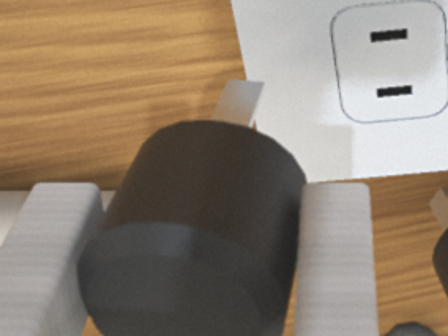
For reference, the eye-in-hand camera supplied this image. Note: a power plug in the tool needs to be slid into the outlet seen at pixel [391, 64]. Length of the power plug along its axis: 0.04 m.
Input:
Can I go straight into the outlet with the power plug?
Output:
No. Tilt the power plug's rear end 6.9° right, pivoting on its leading end. Roll it 6.8° counterclockwise, as seen from its rear end. Shift the power plug 25.6 mm right and 0.9 mm closer to the camera. Then slide it straight in.

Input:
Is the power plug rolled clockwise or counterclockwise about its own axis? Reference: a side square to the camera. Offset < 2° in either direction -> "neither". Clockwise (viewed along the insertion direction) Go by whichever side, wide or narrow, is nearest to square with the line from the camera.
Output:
Counterclockwise
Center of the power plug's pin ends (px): x=249, y=113
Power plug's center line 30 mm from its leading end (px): x=197, y=252
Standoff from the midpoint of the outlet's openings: 15.3 mm
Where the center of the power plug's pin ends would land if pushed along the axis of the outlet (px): x=258, y=64
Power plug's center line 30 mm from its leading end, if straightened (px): x=224, y=250
